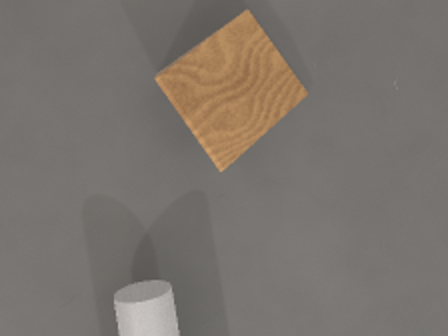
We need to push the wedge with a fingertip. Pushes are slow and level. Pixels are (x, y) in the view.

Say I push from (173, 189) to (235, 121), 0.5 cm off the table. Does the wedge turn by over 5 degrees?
Yes.
